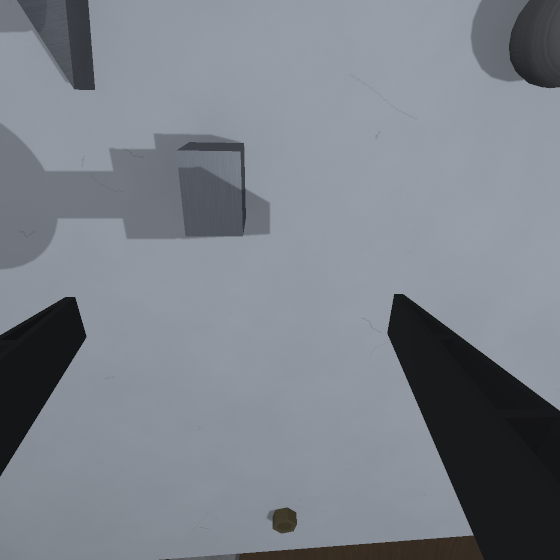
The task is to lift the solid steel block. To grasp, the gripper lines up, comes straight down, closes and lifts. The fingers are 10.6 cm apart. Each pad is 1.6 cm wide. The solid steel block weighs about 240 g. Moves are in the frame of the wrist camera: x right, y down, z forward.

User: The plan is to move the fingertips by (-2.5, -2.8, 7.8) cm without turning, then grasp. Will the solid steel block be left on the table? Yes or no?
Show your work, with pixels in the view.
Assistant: Open fingertips: (113, 252) and (303, 251)
Their height above the table: 0.3 cm
Way in: clear.
Between the pads: nothing. They close 1.1 cm to the side of it.
Answer: Yes

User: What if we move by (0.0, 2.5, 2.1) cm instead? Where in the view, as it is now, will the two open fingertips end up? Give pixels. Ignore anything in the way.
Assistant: (109, 374) and (374, 370)

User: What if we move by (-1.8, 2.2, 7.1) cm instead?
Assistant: (121, 344) and (318, 341)

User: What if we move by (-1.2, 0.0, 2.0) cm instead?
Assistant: (79, 312) and (345, 309)
